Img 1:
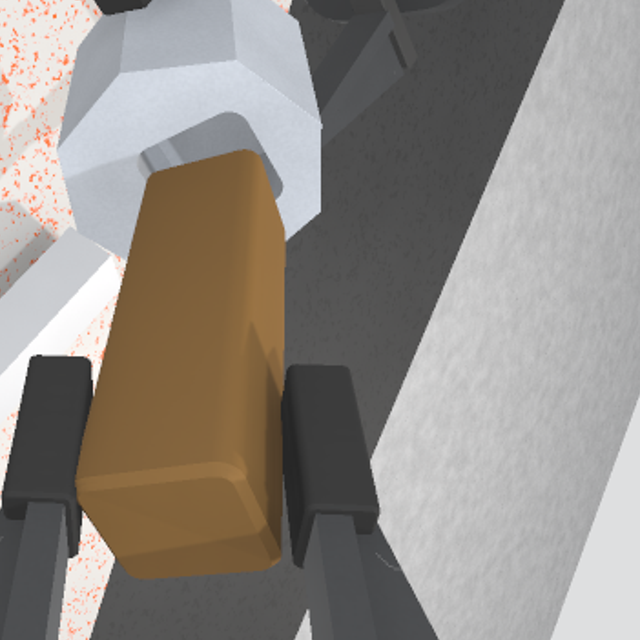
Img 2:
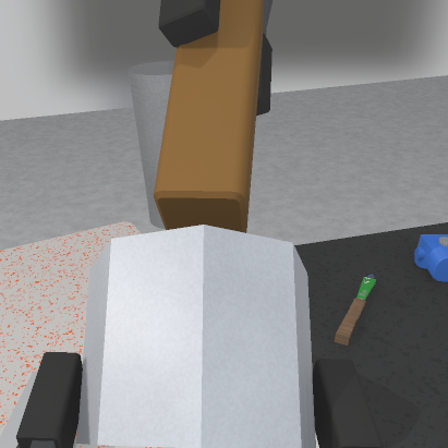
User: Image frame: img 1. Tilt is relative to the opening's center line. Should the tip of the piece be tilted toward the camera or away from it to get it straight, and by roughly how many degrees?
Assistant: Toward the camera, 3°
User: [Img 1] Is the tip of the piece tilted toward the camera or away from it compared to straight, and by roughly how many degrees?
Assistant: Away from the camera, 3°
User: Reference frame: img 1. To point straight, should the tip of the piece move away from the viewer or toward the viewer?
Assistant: toward
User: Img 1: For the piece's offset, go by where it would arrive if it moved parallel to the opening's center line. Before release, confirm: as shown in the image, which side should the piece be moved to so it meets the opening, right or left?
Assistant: Left
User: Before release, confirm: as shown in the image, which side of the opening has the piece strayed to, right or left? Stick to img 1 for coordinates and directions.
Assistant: Right
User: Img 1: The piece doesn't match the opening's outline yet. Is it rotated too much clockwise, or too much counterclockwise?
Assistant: It's rotated too much clockwise.
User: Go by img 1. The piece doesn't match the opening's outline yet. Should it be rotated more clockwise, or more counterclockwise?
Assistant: It should be rotated more counterclockwise.
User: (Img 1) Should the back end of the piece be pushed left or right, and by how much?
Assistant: Right, 5°
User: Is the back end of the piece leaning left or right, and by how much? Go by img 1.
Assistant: Left, 5°
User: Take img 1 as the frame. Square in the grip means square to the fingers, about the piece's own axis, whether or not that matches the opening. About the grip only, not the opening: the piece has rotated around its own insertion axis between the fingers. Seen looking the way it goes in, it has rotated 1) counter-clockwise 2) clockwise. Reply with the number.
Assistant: 1
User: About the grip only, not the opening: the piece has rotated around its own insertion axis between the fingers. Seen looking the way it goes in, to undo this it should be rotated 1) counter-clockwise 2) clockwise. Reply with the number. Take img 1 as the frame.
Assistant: 2
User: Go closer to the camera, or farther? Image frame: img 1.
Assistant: Farther.
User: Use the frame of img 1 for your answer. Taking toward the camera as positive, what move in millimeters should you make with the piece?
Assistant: -1.6 mm
